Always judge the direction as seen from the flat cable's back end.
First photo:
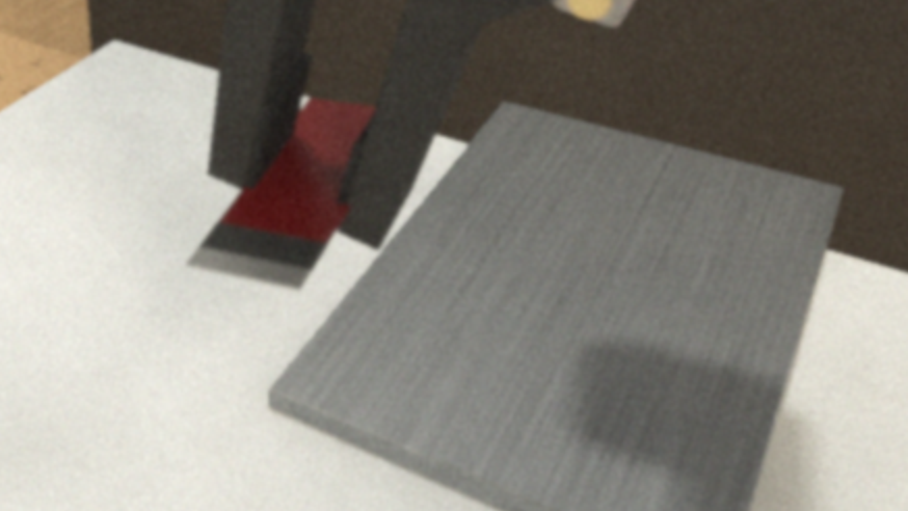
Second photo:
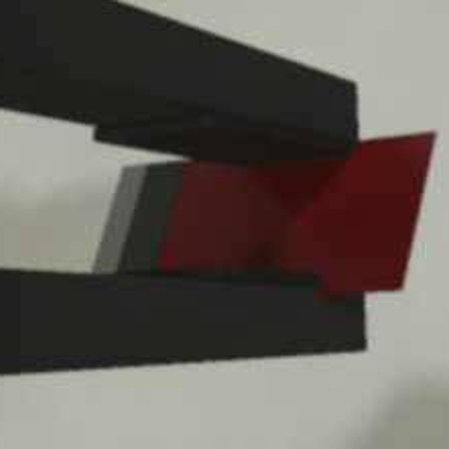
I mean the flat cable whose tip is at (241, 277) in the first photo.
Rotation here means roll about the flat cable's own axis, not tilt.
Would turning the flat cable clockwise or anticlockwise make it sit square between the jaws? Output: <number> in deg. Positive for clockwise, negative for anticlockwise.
-18
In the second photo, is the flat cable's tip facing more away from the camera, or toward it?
Away
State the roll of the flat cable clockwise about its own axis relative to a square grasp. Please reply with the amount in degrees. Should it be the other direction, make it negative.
18
